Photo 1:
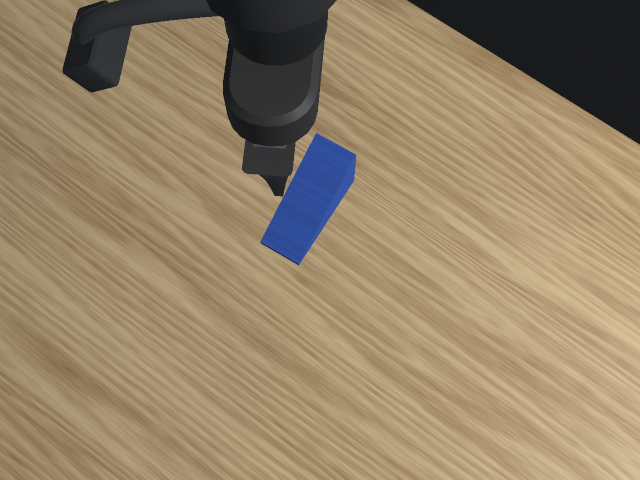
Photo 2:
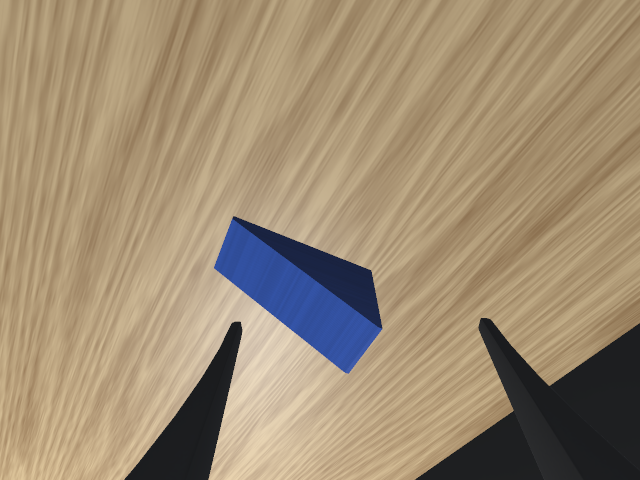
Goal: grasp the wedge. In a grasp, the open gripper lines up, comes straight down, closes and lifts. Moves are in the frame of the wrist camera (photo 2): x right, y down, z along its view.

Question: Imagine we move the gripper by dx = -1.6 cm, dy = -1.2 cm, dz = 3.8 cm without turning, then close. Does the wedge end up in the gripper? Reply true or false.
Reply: false

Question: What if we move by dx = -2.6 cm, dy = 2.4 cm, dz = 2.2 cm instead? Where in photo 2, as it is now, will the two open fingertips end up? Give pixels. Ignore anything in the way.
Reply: (191, 370) and (393, 368)
